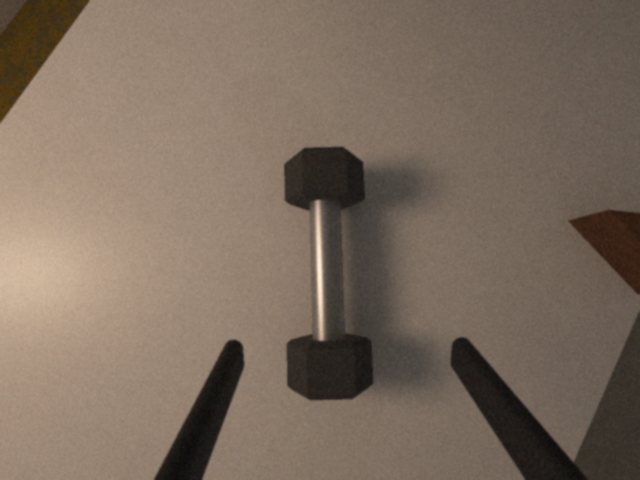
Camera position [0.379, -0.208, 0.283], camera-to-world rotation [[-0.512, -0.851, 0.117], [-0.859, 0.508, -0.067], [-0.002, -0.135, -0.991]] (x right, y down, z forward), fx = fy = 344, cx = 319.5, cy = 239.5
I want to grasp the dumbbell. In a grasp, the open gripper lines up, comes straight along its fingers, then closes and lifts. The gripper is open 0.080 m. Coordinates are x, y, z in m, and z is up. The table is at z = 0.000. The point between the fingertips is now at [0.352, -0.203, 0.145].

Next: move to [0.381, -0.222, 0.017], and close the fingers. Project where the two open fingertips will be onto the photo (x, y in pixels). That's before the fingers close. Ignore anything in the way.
[283, 276] and [387, 275]

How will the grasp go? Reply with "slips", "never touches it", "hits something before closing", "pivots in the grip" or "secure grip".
secure grip

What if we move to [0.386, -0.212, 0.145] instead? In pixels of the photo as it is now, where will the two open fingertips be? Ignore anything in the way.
[221, 269] and [419, 267]

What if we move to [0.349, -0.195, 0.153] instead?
[223, 378] and [443, 376]

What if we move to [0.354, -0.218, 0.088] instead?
[287, 317] and [430, 316]

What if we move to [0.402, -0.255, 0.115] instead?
[298, 199] and [457, 198]
